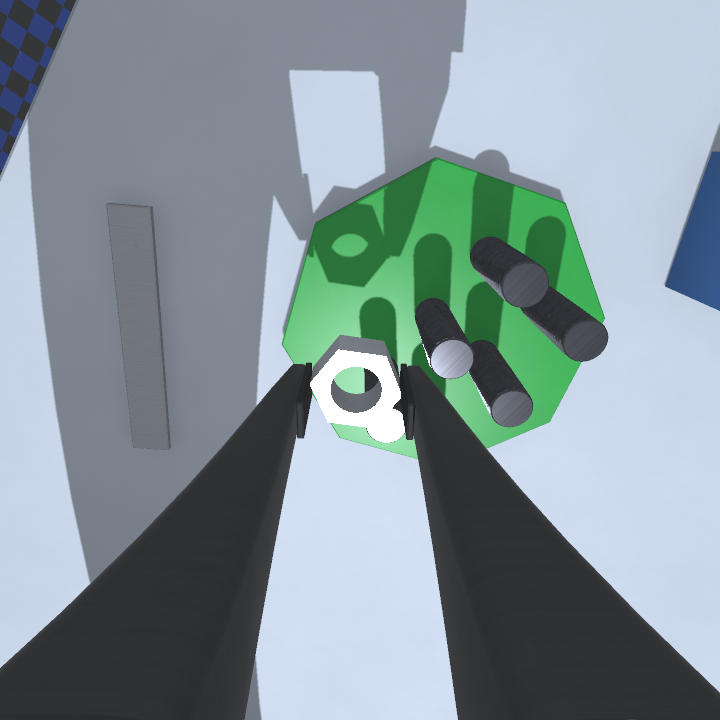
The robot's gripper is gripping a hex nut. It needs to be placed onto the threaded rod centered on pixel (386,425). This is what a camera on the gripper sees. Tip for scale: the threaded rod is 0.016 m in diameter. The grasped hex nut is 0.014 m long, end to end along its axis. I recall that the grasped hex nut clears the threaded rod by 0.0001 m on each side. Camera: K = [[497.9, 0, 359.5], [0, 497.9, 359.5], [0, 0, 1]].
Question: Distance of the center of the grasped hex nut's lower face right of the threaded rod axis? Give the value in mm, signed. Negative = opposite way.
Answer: -10
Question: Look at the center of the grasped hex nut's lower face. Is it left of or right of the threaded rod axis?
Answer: Left
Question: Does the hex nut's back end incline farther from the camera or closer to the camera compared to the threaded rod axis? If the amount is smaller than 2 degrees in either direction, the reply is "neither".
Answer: neither
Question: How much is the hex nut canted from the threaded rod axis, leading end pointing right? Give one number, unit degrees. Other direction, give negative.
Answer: 0
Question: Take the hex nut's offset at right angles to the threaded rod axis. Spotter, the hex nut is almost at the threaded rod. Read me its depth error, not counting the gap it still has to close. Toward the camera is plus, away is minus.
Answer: +24 mm
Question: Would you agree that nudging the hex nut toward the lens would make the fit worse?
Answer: Yes
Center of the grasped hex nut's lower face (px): (356, 372)
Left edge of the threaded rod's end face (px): (366, 426)
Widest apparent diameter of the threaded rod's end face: 40 px
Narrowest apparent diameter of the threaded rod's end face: 34 px
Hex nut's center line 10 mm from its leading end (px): (356, 385)
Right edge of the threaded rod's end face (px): (406, 424)
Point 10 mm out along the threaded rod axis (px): (388, 440)
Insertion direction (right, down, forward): [0.00, -0.39, 0.92]
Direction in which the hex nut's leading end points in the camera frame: [0.00, -0.39, 0.92]
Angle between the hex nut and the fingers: 0 degrees
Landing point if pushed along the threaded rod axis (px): (356, 367)
